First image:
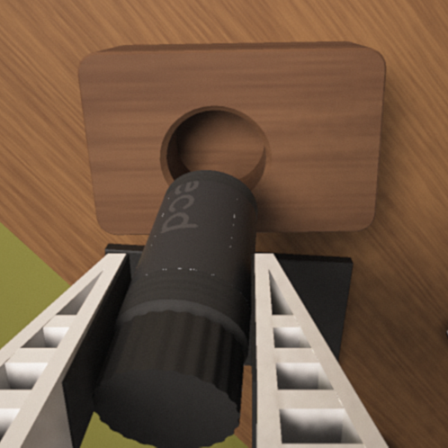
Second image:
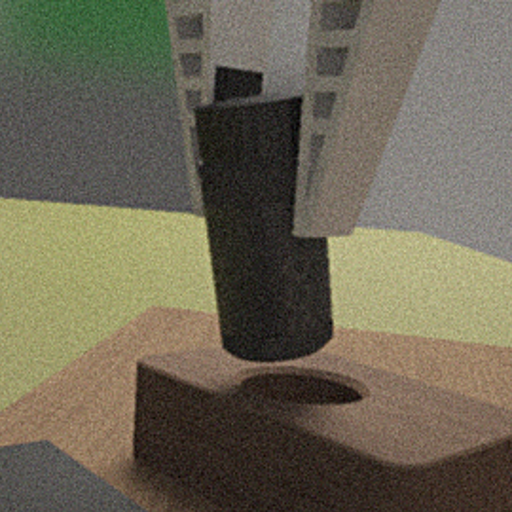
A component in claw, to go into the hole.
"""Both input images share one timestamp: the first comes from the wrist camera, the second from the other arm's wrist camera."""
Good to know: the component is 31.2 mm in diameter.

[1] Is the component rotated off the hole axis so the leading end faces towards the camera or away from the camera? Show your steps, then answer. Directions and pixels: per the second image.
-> If it were straight, the component would be seen about 77° from end-on
It's seen about 70° from end-on
Its back end leans 77 - 70 = 7° towards the camera, so its leading end points away from the camera
Answer: away
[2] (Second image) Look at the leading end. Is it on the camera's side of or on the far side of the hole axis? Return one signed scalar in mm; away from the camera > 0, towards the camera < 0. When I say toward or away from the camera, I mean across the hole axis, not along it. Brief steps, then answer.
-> The second image: leading end at [278, 344], hole at [301, 383]
The first image: leading end at [211, 204], hole at [215, 160]
Let g be the gap along the axis, d the offset away from the second image's camera, and s the offset to the right in the second image
s ≈ -8.1 mm
In the second image it looks 10.0 mm out along the axis: 0.96 g + 0.26 d = 10.0
In the first image it looks 1.9 mm across the axis (right is positive): -0.83 d + 0.56 s = 1.9
Solving: g = 12.5 mm, d = -7.8 mm
Answer: -7.8
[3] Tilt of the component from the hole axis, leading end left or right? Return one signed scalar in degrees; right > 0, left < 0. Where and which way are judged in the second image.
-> 11
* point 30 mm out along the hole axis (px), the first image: [207, 197]
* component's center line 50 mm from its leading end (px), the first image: [179, 349]
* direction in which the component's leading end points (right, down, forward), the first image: [0.06, -0.48, 0.88]
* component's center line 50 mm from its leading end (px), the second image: [259, 156]
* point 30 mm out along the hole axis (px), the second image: [315, 280]
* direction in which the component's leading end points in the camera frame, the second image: [0.13, 0.88, 0.45]
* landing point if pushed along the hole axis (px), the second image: [273, 387]
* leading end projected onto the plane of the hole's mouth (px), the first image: [214, 189]
